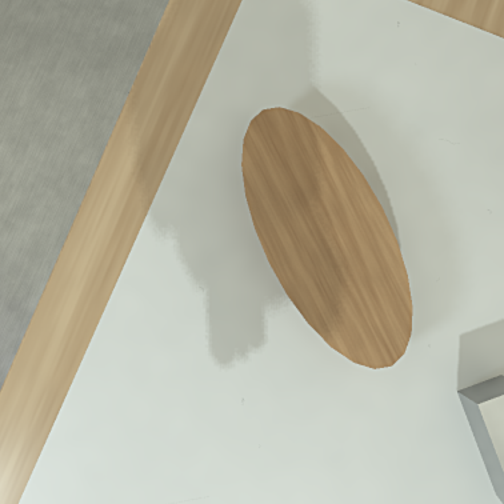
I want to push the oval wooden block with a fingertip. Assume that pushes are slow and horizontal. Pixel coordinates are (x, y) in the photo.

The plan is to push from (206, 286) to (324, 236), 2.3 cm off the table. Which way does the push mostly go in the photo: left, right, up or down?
right

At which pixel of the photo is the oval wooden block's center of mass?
(324, 237)

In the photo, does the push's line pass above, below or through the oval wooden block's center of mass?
Through it

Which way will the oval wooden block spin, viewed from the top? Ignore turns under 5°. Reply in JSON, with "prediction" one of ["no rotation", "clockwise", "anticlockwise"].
{"prediction": "no rotation"}
